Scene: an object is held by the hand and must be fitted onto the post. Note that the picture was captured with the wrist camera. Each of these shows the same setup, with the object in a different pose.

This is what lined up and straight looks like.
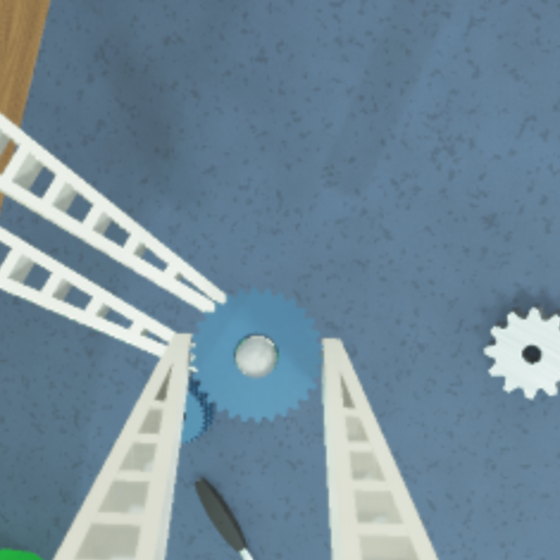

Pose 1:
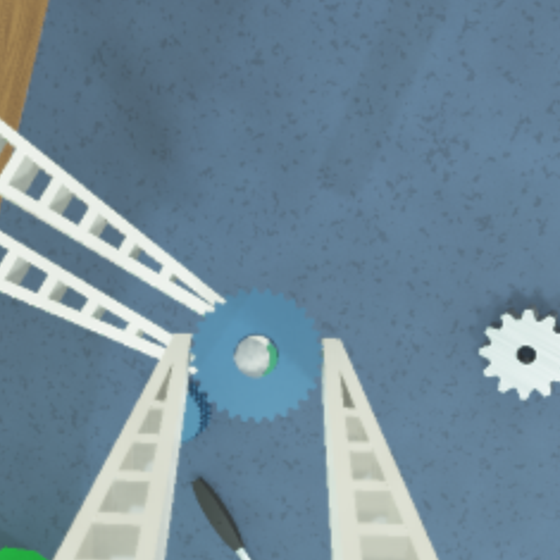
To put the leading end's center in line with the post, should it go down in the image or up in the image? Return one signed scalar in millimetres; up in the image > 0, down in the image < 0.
0

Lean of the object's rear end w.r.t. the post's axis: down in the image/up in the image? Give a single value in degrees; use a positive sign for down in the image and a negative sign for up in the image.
0

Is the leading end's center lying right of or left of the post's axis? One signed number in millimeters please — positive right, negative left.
1
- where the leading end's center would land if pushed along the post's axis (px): [256, 357]
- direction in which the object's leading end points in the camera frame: [0.03, 0.01, 1.00]

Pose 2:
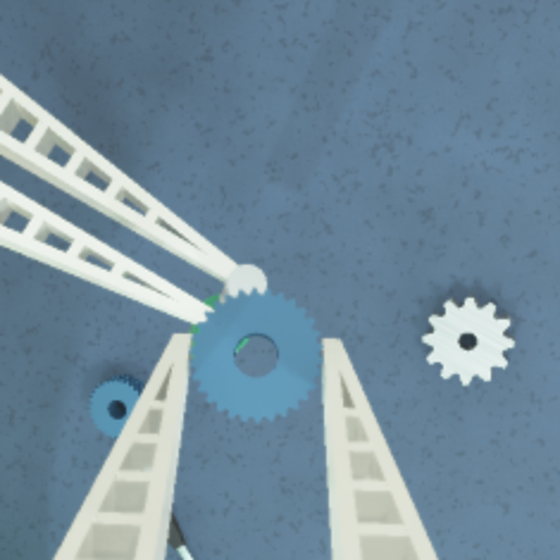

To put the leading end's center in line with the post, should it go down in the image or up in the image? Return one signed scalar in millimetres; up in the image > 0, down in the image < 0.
16

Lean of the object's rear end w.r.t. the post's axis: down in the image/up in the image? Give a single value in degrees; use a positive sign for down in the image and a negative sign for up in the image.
4

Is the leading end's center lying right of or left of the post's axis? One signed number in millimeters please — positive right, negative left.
1
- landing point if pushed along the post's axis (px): [251, 360]
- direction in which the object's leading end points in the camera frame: [0.03, 0.01, 1.00]

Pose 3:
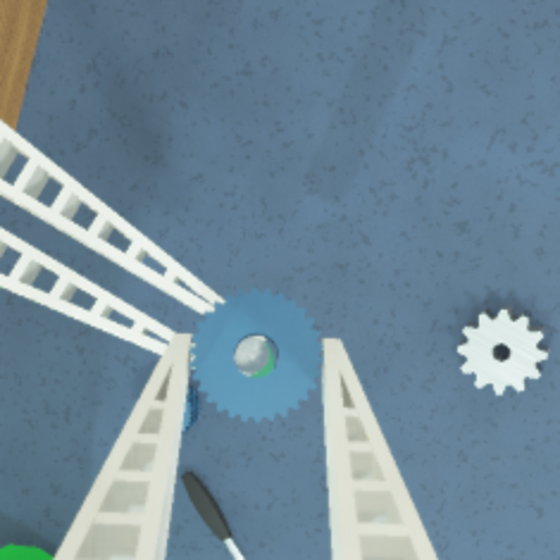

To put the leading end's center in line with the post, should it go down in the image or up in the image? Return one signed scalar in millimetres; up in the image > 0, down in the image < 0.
1

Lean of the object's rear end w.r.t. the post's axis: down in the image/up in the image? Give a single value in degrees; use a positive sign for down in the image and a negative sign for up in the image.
0

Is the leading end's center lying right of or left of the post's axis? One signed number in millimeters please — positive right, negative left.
1
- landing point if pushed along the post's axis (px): [253, 360]
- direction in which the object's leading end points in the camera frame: [0.03, 0.01, 1.00]

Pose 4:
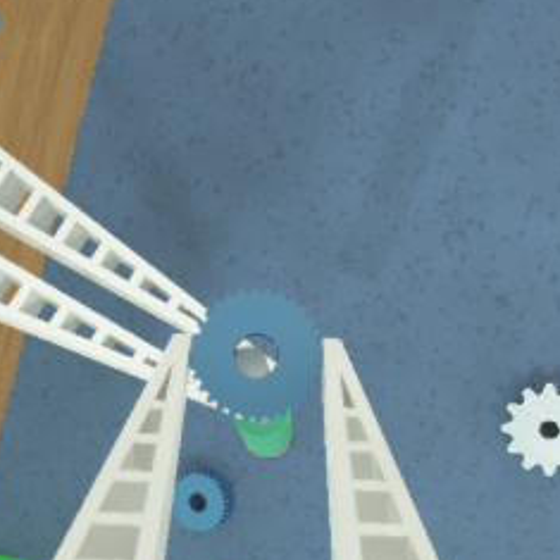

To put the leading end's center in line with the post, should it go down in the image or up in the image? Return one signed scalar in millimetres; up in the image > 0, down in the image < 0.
0

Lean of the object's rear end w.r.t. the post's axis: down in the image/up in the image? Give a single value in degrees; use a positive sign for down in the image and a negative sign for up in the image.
9

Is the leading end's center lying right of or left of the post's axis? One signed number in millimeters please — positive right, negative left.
2
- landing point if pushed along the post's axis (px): [258, 364]
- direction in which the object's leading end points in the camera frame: [0.03, 0.01, 1.00]

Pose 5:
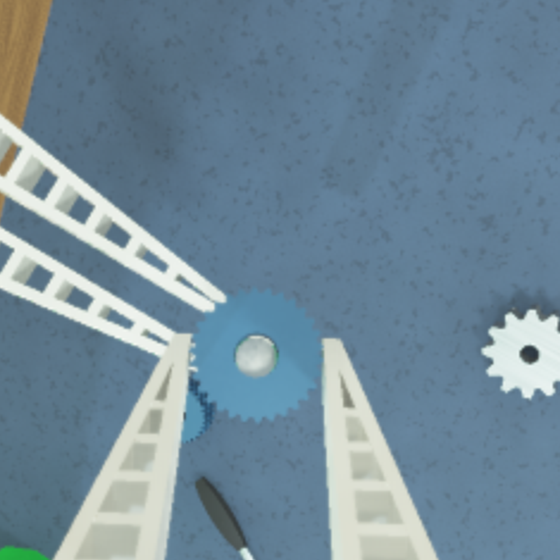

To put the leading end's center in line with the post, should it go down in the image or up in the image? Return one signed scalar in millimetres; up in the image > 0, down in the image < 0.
0

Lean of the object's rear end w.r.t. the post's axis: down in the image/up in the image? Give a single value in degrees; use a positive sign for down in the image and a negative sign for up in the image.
0

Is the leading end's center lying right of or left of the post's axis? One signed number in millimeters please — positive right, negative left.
0
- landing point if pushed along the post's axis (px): [256, 358]
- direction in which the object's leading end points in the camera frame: [0.03, 0.02, 1.00]

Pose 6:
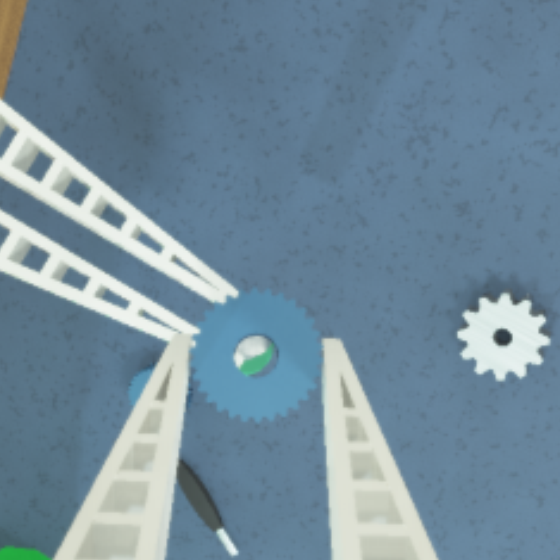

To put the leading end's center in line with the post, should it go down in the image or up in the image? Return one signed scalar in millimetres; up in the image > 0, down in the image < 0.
5

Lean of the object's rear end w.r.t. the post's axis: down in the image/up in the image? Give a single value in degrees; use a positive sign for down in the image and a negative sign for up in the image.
-1

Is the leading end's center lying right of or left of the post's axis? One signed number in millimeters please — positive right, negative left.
0
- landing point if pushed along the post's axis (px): [253, 358]
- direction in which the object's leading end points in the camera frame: [0.03, 0.01, 1.00]
